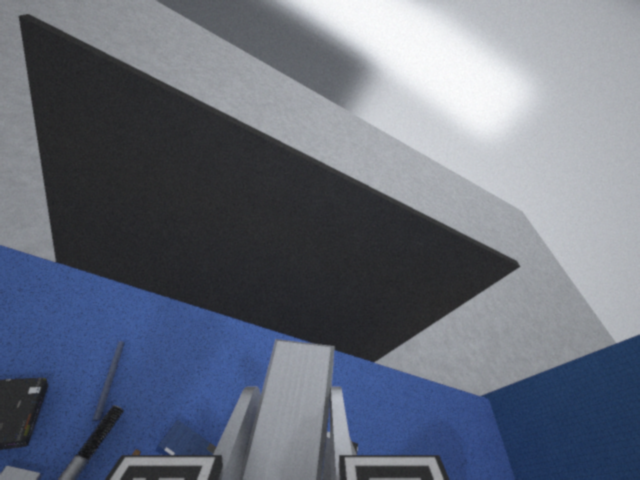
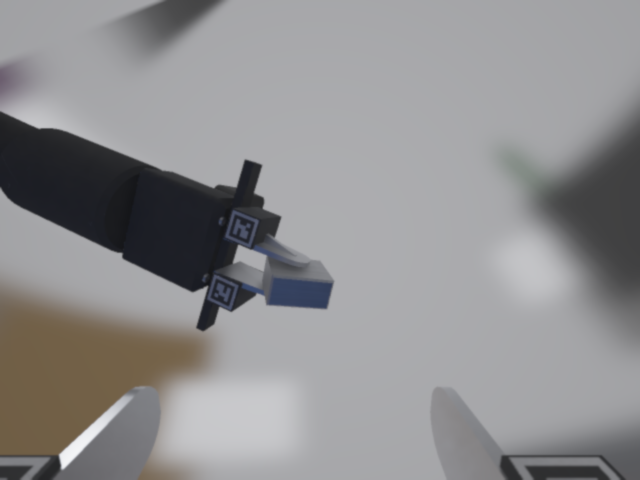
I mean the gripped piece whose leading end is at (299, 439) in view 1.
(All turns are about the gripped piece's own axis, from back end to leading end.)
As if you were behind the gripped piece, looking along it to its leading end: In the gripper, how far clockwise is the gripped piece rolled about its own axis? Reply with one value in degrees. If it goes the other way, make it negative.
7
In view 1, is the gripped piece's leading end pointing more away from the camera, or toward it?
away
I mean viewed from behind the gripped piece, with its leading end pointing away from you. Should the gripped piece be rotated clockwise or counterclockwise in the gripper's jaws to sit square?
counterclockwise
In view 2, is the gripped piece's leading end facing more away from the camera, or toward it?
toward
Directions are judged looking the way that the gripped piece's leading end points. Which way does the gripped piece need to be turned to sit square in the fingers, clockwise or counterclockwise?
counterclockwise
